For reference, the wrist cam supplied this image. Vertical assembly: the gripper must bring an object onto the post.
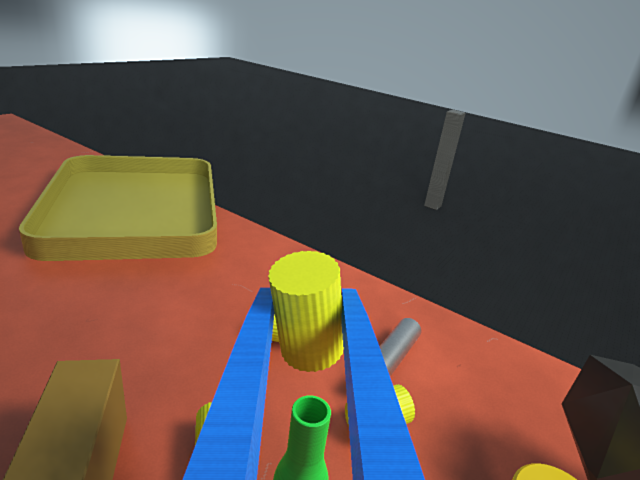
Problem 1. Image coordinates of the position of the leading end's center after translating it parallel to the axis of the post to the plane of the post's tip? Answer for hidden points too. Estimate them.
(304, 403)
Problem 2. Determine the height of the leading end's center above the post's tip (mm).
23.0
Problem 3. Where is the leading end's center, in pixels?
(312, 346)
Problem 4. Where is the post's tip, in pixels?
(311, 410)
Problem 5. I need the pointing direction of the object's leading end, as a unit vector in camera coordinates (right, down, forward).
[0.07, 0.83, 0.56]
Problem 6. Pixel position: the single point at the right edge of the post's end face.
(331, 413)
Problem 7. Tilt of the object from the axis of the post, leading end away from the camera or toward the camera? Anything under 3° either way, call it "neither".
away
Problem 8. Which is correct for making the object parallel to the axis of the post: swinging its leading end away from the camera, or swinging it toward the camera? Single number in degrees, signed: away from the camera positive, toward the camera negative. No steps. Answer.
-7
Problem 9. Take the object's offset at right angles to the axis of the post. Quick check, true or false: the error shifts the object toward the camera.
False
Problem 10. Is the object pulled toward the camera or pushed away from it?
pushed
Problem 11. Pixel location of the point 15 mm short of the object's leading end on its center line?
(308, 307)
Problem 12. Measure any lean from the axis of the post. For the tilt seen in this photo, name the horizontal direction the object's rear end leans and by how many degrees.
Left, 10°
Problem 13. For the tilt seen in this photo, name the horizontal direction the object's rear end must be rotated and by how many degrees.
Right, 10°
